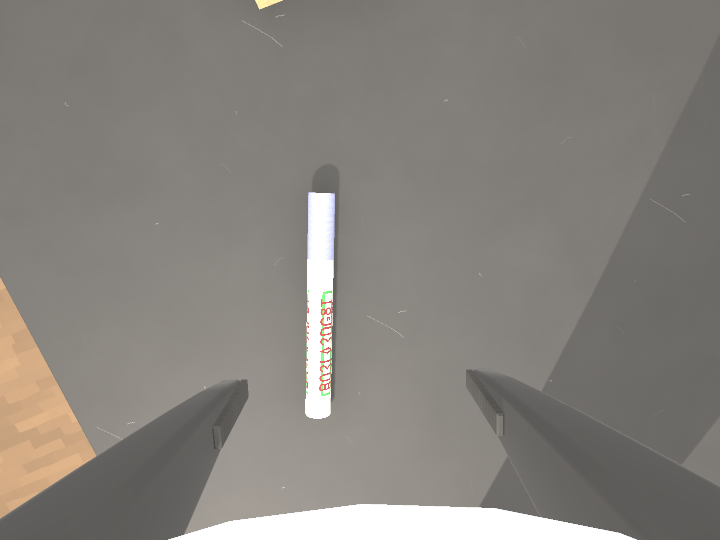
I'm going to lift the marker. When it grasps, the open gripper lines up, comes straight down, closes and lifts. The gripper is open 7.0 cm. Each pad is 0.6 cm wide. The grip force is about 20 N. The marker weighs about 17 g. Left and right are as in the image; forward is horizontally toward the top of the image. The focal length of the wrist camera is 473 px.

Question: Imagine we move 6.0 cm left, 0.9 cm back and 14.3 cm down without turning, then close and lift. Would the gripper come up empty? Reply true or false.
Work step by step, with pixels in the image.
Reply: Open fingertips: (199, 313) and (312, 308)
Their height above the table: 0.9 cm
Way in: a finger hits the marker at (318, 313).
Answer: true
